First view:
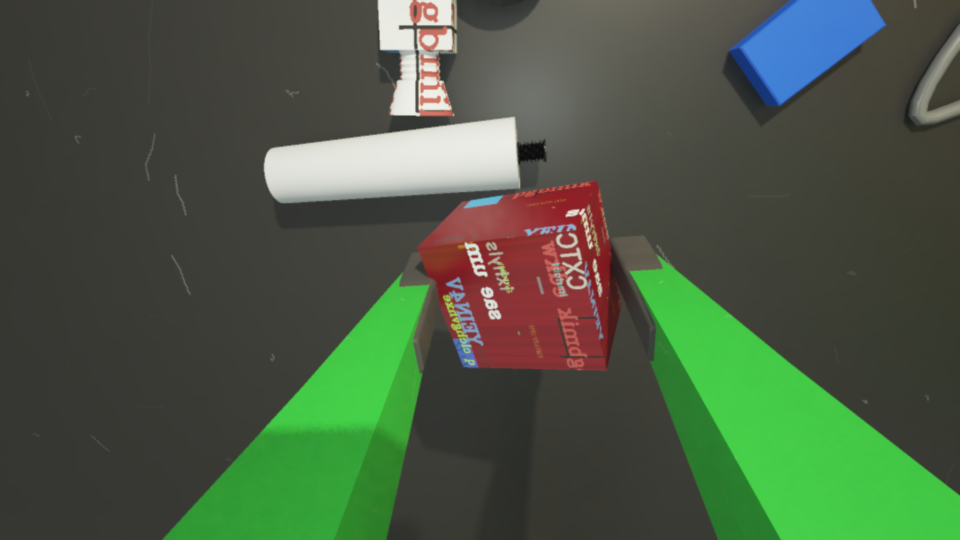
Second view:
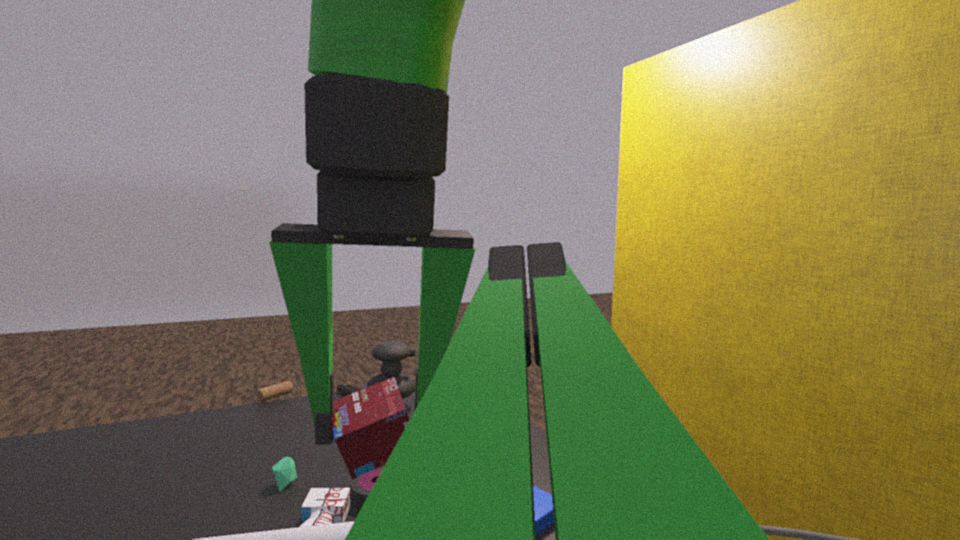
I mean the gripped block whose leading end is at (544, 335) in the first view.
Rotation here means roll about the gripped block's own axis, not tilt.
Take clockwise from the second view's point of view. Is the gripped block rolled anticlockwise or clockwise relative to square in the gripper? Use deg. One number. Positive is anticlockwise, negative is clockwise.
+19
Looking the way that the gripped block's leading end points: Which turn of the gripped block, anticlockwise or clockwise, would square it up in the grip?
anticlockwise
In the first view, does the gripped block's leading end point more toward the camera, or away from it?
away
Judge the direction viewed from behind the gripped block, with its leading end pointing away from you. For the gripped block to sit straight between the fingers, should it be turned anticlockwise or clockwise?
anticlockwise
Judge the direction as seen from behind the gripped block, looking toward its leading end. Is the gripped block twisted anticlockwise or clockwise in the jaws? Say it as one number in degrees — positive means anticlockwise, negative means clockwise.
-19
